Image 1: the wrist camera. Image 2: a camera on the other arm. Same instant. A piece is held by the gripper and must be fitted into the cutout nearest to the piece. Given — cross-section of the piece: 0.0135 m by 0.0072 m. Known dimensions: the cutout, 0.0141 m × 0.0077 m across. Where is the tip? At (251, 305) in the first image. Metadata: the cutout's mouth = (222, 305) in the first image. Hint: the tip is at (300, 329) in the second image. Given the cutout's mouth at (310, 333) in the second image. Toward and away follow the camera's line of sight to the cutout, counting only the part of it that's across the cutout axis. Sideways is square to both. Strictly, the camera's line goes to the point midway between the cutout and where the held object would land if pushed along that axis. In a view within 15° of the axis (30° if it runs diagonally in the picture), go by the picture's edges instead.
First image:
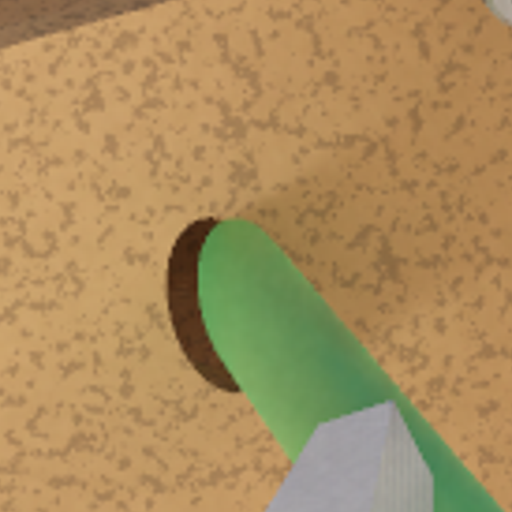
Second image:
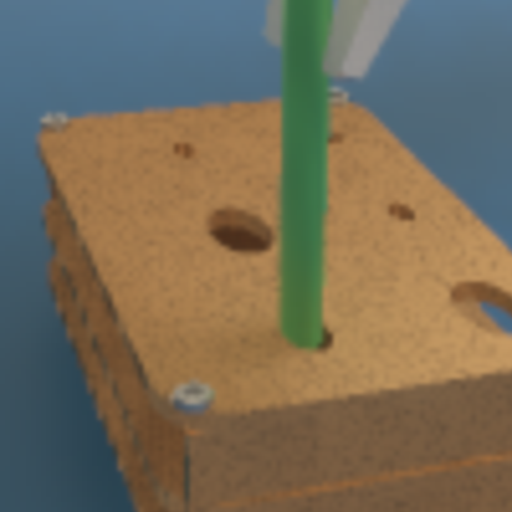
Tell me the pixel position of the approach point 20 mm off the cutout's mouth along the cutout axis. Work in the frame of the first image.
(283, 419)
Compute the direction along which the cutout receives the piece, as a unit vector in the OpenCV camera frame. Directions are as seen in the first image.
[-0.32, -0.32, 0.89]
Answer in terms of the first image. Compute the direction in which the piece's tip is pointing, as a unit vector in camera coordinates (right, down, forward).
[-0.32, -0.22, 0.92]
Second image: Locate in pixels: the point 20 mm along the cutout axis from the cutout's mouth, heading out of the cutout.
(312, 234)
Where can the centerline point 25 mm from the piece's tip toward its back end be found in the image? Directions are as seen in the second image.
(302, 211)
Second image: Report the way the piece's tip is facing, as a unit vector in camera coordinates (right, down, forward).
[-0.04, 0.82, 0.58]
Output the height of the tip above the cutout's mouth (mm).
1
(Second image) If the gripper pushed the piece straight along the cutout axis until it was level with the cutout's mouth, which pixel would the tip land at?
(299, 333)
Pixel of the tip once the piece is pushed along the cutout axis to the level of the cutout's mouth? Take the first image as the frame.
(249, 301)
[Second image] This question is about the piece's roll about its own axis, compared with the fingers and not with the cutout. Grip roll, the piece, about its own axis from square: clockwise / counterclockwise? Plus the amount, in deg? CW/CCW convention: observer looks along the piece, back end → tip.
11.2 degrees clockwise
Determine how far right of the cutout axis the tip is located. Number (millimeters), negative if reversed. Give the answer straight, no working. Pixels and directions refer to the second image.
-2
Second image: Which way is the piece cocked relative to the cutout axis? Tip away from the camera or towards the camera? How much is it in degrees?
5.9 degrees away
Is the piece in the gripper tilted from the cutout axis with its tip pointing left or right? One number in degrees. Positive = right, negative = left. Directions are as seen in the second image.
-0.4
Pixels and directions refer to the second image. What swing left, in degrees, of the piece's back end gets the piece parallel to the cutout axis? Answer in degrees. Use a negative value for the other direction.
+0.4
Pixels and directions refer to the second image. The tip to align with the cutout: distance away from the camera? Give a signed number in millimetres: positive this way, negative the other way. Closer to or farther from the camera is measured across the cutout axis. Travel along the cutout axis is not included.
0
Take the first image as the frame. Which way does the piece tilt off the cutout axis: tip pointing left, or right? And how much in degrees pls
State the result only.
2.8 degrees left
